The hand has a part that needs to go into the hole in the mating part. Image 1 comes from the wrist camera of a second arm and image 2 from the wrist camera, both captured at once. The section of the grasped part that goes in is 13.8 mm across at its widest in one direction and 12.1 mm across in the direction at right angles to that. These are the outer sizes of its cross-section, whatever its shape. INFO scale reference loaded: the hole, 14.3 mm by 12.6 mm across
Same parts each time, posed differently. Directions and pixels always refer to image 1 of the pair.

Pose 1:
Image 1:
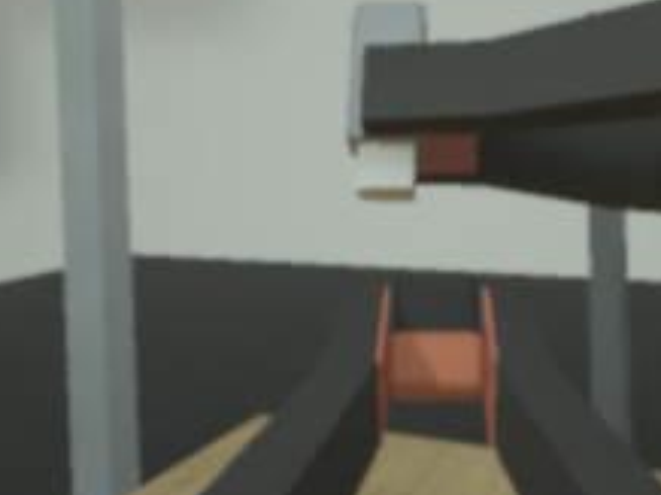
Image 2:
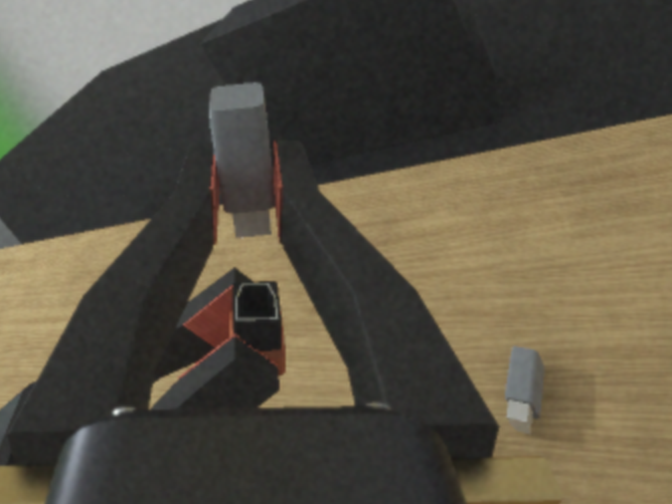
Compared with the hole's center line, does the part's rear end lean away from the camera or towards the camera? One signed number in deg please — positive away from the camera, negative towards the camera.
-5
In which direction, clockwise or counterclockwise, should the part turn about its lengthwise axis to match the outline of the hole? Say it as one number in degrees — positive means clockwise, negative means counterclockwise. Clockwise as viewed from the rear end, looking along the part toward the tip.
-1

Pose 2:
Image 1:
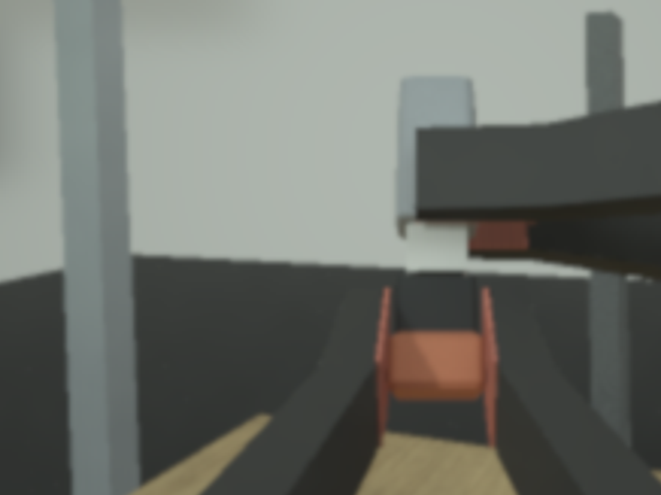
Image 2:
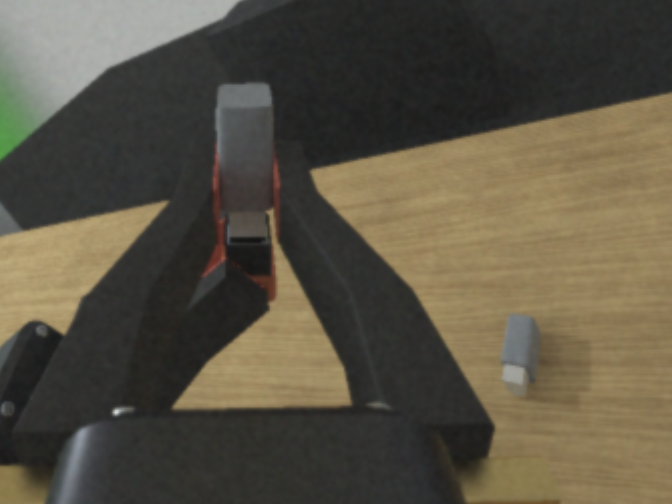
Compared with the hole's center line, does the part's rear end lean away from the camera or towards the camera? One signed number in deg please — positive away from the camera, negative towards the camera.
0
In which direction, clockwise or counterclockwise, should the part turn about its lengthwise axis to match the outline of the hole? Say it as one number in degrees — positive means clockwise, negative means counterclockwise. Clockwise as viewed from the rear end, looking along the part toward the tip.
0
